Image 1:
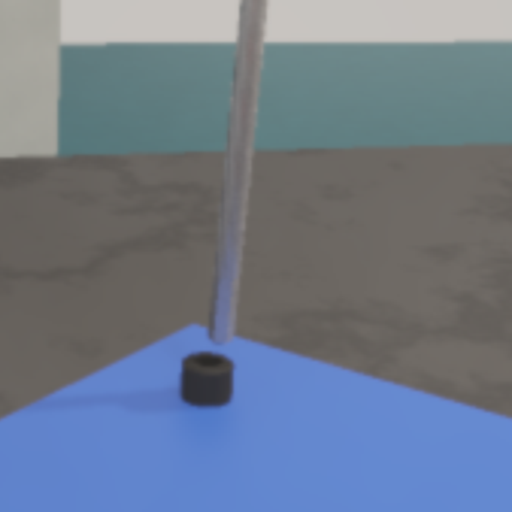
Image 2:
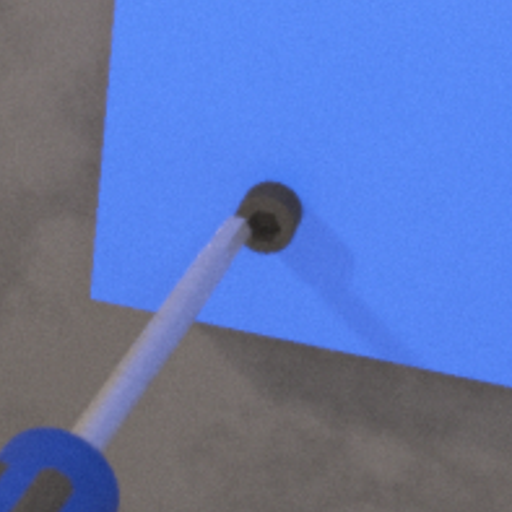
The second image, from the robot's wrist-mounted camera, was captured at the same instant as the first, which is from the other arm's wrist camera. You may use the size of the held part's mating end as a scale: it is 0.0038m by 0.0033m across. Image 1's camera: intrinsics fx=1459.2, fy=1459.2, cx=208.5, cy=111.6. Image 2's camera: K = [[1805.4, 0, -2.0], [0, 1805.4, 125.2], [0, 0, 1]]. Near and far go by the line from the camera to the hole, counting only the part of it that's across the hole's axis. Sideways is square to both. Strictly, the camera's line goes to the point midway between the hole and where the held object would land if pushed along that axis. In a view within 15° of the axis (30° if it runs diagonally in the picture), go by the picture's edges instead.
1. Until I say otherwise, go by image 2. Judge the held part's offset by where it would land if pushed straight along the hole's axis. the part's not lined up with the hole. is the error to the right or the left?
to the left
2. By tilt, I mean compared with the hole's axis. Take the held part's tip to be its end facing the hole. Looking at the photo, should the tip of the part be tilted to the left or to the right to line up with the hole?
To the left.
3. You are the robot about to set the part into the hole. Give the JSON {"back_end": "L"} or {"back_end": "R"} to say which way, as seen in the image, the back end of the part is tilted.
{"back_end": "L"}
